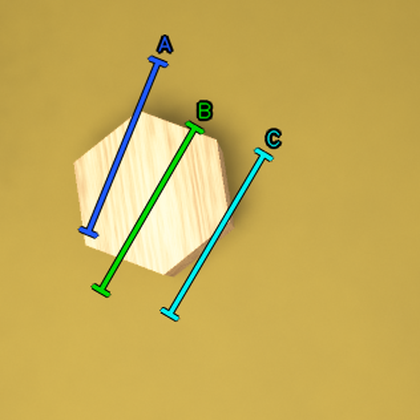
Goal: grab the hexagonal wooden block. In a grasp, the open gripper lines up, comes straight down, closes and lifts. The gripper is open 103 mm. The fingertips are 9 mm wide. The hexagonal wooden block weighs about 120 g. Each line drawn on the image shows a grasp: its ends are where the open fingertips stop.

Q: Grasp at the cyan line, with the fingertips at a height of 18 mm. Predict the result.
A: It slips out as the fingers close.
